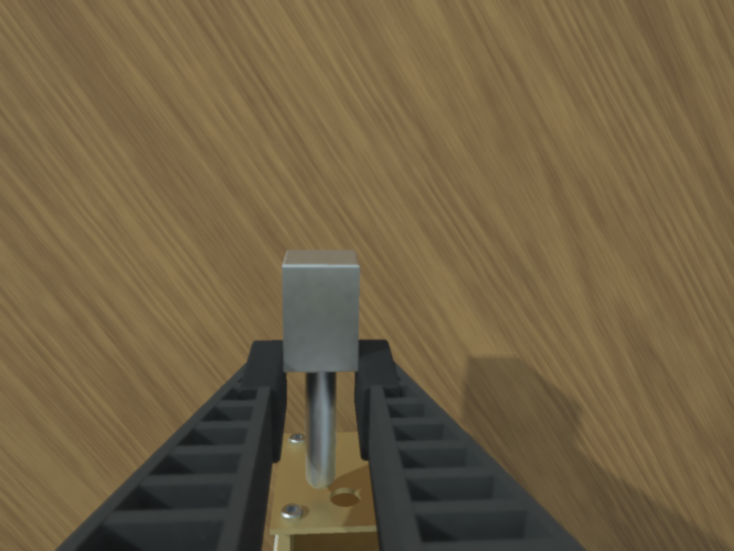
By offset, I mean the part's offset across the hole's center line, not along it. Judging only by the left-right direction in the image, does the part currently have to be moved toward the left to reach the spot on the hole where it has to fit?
No
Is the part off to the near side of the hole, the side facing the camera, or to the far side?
far
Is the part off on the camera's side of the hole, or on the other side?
the other side
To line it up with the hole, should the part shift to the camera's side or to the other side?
the camera's side
